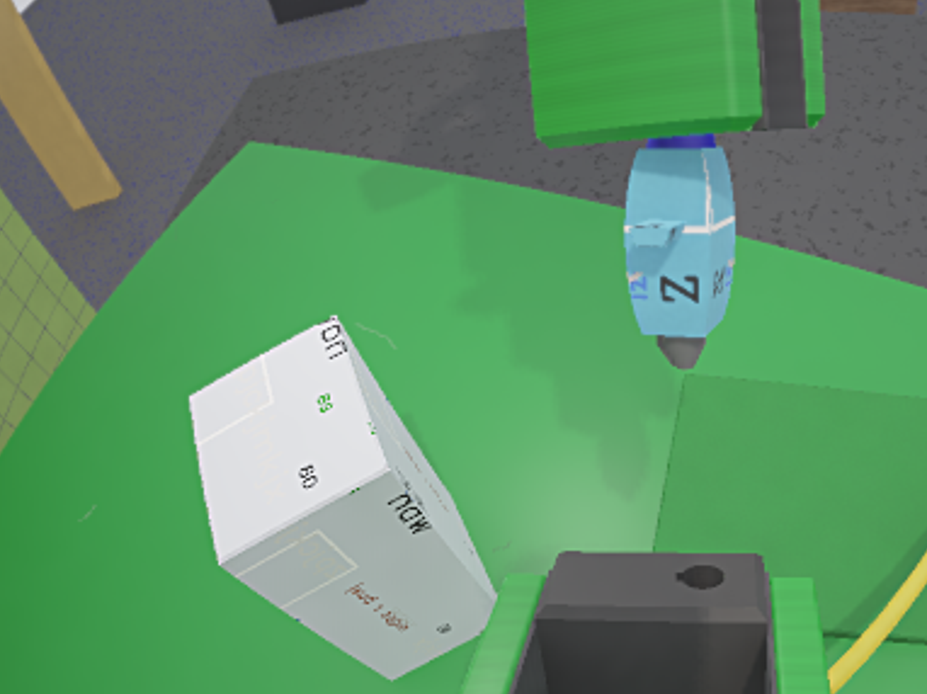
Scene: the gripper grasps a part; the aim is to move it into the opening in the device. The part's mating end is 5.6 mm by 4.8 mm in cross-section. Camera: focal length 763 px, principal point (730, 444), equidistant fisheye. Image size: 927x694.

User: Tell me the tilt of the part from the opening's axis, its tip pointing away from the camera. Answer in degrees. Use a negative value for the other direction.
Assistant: 0
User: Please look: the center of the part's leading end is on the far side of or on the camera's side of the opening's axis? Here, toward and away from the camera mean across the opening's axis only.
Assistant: Far side
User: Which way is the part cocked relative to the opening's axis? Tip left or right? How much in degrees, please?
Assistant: 0 degrees
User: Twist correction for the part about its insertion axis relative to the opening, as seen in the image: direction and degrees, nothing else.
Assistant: counterclockwise 14°
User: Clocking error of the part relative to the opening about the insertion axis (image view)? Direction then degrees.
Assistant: CW 14 deg
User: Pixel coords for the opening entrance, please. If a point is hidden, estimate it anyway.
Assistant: (703, 576)
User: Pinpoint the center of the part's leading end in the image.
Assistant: (684, 366)
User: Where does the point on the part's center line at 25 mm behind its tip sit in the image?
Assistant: (681, 146)
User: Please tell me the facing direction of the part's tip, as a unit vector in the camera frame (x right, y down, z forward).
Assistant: [0.00, 0.91, 0.41]
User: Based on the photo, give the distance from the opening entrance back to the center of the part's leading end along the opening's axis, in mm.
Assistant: 26.3 mm
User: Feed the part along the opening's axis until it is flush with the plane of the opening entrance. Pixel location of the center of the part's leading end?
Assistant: (690, 561)
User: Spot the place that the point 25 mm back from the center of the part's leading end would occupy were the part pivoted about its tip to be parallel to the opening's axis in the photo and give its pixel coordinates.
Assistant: (681, 146)
